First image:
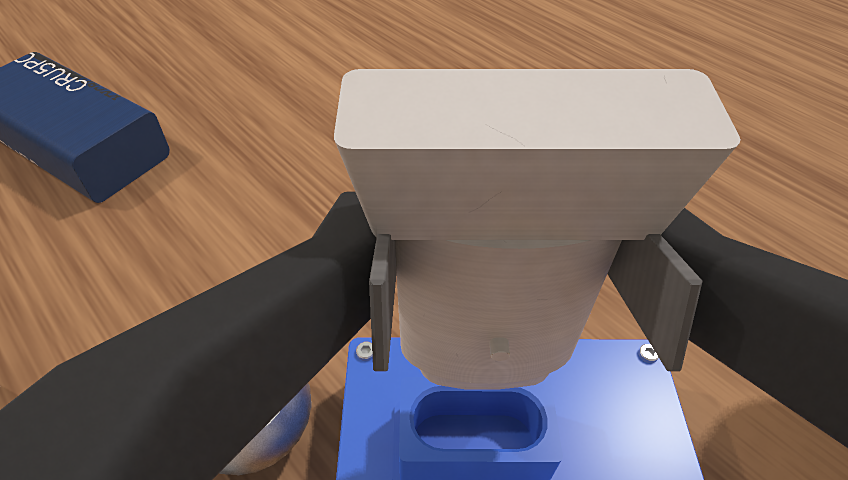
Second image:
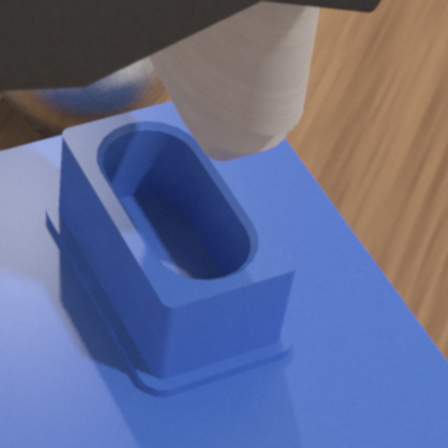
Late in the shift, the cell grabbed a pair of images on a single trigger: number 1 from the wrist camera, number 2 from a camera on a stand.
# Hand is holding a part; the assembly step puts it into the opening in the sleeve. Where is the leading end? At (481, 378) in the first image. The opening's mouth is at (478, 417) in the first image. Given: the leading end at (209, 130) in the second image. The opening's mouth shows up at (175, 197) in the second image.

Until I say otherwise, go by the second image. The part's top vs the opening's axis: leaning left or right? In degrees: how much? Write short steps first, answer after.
Leading end at (209, 130)
10 mm back along its center line: (215, 79)
If it were straight, that would be at (217, 79)
The difference has a component of 2.4 px left
At about 7.11 px/mm, that's 2.4 / 7.11 = 0.3 mm
Its top leans asin(0.3 / 10) = 2° that way, so its leading end points right
Answer: Left, 2°
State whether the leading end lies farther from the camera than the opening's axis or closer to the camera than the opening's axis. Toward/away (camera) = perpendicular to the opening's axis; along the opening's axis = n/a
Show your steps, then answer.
The second image: leading end at (209, 130), opening at (175, 197)
The first image: leading end at (481, 378), opening at (478, 417)
Let g be the gap along the axis, d the offset away from the second image's camera, and s the offset to the right in the second image
s ≈ 3.6 mm
In the second image it looks 10.2 mm out along the axis: 0.7 g + 0.72 d - 0.01 s = 10.2
In the first image it looks -1.3 mm across the axis (right is positive): -0.96 d + 0.29 s = -1.3
Solving: g = 12.1 mm, d = 2.4 mm
Answer: Farther
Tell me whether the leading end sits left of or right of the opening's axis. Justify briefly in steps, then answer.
Leading end at (209, 130), opening at (175, 197)
Gap along the axis ≈ 12.1 mm
Pushed straight in, it lands at (201, 189)
Its miss has a component of 23.8 px right
Scale that way ≈ 6.63 px/mm
Offset = 23.8 / 6.63 = 3.6 mm
Answer: Right
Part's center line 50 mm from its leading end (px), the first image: (505, 247)
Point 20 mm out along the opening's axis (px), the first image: (486, 379)
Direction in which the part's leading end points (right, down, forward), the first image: [0.00, 0.63, 0.78]
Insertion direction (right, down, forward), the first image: [-0.02, 0.65, 0.76]
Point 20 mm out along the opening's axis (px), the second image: (189, 98)
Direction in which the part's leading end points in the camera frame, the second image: [-0.04, 0.67, 0.74]
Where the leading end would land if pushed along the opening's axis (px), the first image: (476, 400)
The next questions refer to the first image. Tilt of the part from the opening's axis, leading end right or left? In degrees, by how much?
0°
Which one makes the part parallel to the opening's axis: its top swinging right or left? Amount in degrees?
0°
